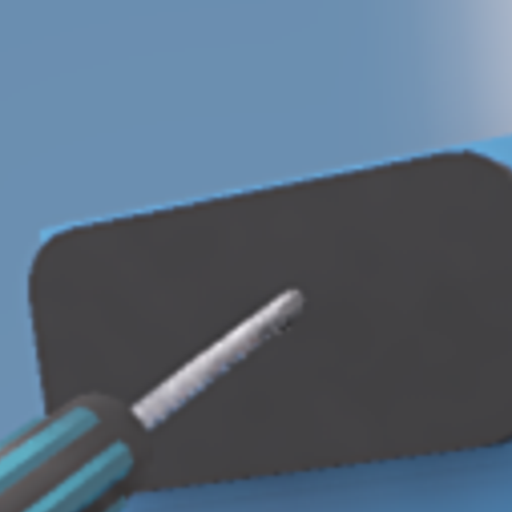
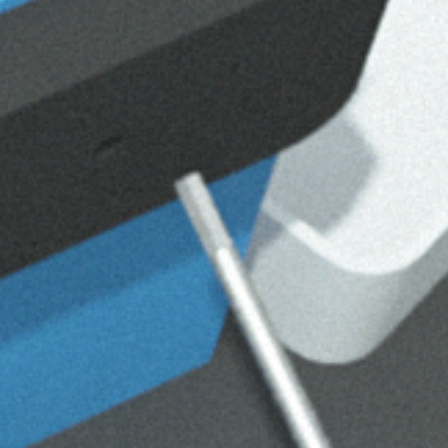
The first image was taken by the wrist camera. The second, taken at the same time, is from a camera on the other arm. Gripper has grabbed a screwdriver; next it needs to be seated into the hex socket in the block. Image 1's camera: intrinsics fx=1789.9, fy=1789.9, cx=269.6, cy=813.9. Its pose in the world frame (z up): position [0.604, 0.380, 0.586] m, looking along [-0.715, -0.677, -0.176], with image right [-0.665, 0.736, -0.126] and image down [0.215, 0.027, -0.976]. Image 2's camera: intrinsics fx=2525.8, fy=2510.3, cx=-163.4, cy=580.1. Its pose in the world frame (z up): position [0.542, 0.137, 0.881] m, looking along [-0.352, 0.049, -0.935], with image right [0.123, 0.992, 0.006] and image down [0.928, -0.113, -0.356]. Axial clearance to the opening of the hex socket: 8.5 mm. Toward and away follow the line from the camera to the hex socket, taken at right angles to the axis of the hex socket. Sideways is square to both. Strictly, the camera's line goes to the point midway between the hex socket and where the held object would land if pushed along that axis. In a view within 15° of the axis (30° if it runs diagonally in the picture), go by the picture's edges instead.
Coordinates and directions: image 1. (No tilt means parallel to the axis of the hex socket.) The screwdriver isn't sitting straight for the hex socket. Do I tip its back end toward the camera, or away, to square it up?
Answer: Away
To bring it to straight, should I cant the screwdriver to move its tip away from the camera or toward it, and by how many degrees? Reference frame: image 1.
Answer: Tip toward the camera, 4°
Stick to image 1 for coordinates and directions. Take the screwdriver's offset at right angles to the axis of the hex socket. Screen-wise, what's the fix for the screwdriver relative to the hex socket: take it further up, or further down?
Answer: Take it further down on the screen.
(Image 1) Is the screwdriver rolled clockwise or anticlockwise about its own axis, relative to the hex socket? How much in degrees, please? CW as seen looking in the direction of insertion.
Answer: Unclear from this view: somewhere between 10° clockwise and 24° anticlockwise. I'd look again from closer, or from another side.
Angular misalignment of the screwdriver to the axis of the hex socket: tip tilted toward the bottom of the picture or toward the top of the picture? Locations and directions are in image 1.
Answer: up
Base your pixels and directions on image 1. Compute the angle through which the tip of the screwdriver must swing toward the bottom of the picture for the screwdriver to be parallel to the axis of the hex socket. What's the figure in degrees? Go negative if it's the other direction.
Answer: 16
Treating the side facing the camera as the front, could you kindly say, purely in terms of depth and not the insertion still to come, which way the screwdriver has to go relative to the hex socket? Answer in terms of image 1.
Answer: Toward the back
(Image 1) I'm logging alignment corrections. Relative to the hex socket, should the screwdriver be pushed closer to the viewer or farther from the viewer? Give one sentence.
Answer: It should be pushed farther from the viewer.
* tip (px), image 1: [295, 301]
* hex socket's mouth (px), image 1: [280, 318]
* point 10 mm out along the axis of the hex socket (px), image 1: [255, 315]
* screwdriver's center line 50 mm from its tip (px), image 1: [166, 399]
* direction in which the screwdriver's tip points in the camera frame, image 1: [0.34, -0.48, 0.81]
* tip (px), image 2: [186, 177]
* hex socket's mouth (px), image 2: [108, 147]
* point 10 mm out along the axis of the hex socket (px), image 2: [148, 211]
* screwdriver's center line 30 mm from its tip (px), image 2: [292, 400]
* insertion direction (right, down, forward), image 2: [-0.45, -0.83, 0.31]
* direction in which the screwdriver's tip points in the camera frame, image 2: [-0.42, -0.91, 0.04]
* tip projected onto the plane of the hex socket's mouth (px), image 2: [151, 123]
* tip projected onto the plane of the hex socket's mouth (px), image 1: [315, 304]
